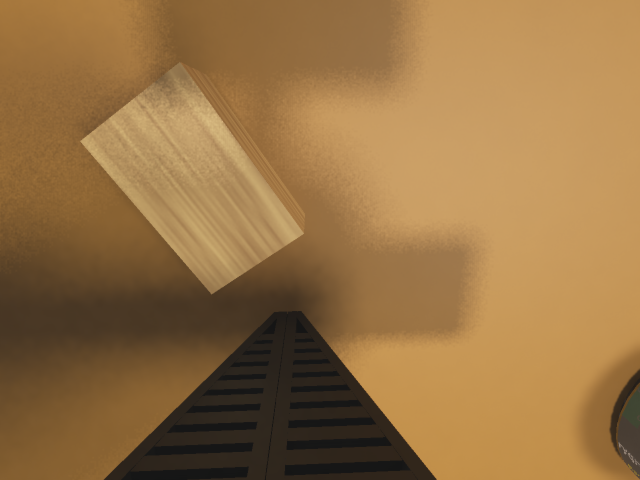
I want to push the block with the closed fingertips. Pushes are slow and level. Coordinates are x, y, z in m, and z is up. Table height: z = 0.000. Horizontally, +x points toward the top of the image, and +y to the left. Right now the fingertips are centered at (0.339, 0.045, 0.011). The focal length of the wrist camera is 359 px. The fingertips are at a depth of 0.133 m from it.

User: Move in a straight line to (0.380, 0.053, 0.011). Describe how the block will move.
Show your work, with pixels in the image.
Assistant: The push goes from (288, 328) to (263, 220).
In the image, it goes mostly up.
The center of mass is at (208, 182).
The push's line passes right of the center of mass.
Pushing up, right of the center of mass, turns it counterclockwise.
Answer: It slides, and turns counterclockwise by about 10° (seen from above).
